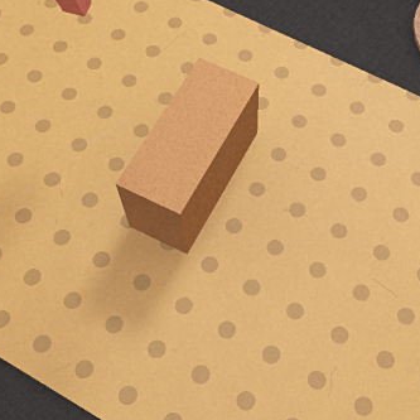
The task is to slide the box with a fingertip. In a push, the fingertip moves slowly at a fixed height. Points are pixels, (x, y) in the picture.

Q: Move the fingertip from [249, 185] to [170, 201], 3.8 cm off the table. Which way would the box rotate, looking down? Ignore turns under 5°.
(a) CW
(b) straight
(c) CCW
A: a
